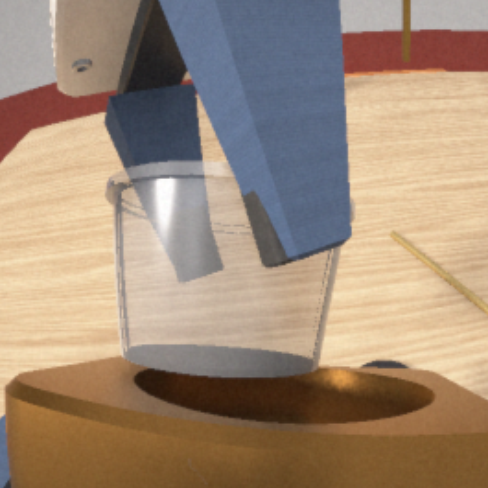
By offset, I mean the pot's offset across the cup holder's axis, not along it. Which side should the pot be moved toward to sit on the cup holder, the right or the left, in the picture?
right

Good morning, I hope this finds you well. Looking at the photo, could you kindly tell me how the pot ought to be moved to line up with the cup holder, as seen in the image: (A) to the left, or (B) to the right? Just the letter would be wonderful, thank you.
B

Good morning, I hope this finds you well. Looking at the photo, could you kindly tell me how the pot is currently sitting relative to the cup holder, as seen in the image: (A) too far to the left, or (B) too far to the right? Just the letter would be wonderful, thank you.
A

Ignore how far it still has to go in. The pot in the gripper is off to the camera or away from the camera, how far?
Away from the camera, 8.4 mm.
